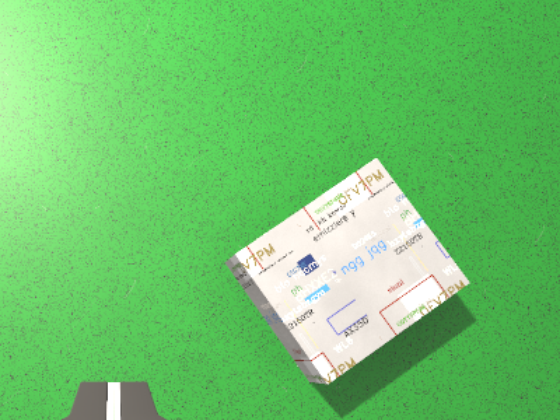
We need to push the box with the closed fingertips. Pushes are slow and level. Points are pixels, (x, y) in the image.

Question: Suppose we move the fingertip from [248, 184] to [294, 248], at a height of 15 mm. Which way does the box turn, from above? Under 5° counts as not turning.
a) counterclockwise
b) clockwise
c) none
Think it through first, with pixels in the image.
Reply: In the image, it goes mostly down.
The center of mass is at [342, 272].
The push's line passes left of the center of mass.
Pushing down, left of the center of mass, turns it counterclockwise.
Answer: a
